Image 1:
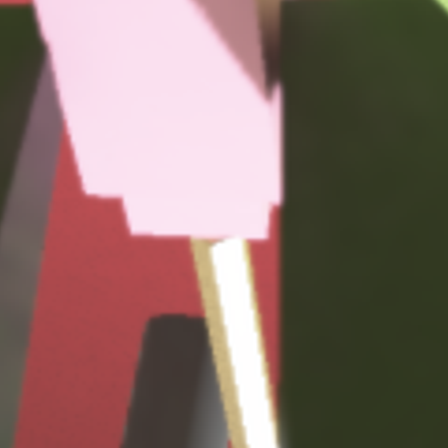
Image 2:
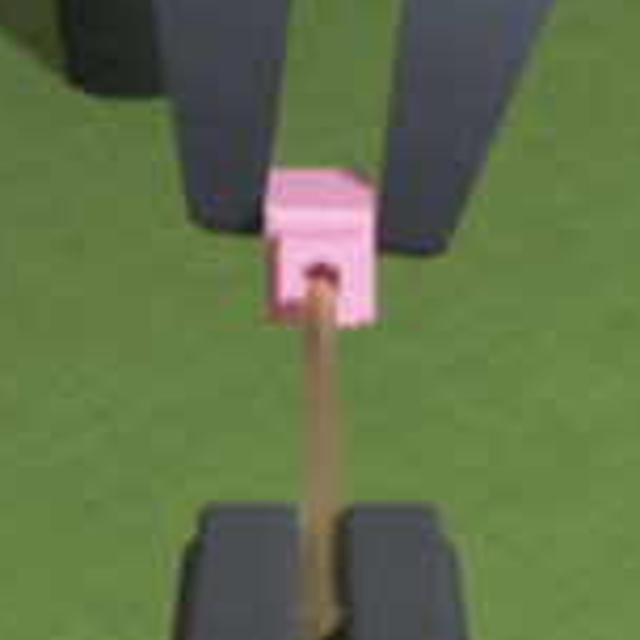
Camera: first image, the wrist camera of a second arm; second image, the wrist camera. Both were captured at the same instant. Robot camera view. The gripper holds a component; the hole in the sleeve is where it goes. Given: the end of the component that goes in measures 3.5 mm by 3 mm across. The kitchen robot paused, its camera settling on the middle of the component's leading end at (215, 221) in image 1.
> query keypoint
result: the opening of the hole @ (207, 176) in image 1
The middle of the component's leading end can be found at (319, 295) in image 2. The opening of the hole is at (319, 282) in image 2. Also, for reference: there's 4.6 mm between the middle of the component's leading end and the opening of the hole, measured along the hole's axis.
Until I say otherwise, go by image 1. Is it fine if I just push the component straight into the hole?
Yes. It's lined up and straight, so slide it straight in.
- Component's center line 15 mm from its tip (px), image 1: (238, 349)
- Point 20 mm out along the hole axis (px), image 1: (240, 352)
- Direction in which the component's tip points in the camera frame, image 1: [-0.05, -0.63, -0.77]
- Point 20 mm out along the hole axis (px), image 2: (320, 342)
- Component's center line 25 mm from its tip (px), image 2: (319, 375)
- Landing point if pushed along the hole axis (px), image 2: (319, 282)
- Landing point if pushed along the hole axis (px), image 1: (207, 176)
